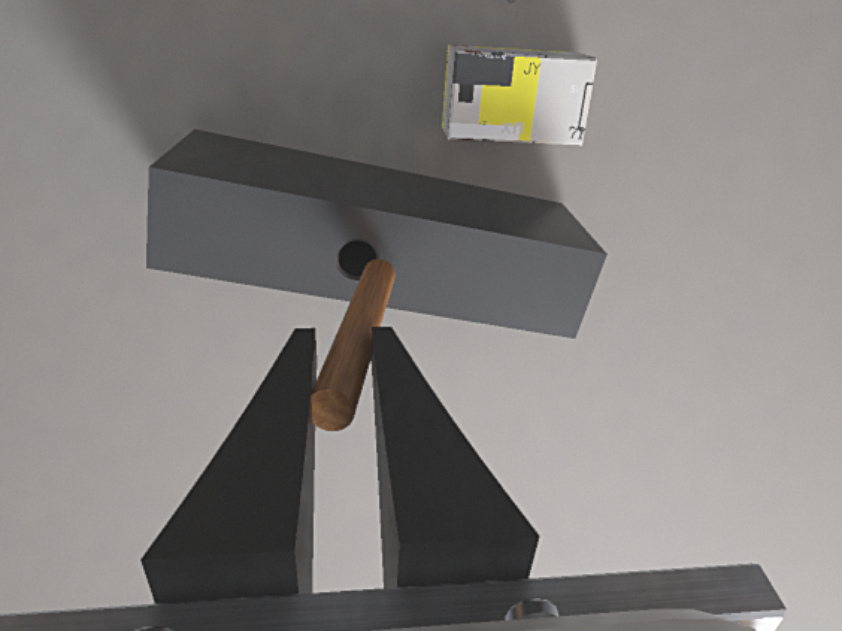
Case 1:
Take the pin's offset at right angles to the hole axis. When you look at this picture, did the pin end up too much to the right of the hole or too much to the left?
right

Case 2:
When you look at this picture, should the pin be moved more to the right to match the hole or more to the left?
left

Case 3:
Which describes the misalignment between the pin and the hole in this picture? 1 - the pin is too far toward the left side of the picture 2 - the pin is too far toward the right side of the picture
2

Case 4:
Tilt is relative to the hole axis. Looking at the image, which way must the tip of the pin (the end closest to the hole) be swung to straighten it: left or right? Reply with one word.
left

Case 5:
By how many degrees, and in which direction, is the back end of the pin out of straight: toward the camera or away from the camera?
3°, toward the camera

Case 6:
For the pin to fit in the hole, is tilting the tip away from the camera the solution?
No

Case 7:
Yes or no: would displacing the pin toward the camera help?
Yes
